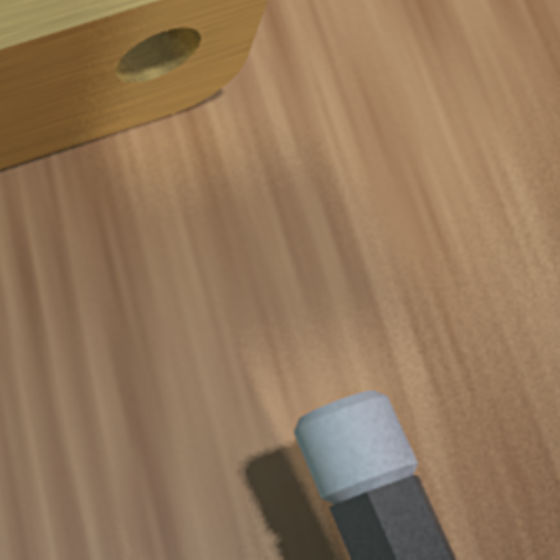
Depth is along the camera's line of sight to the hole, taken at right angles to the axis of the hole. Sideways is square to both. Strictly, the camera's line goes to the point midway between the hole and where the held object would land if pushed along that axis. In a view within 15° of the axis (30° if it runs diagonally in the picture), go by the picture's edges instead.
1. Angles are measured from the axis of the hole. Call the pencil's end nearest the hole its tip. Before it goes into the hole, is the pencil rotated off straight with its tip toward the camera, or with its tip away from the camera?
It's rotated with its tip toward the camera.
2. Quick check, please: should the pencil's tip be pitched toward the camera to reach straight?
No
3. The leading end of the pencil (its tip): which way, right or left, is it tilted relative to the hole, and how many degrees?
Right, 4°
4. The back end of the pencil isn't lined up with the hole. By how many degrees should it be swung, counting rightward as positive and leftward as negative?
+4°
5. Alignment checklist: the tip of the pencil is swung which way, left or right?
right
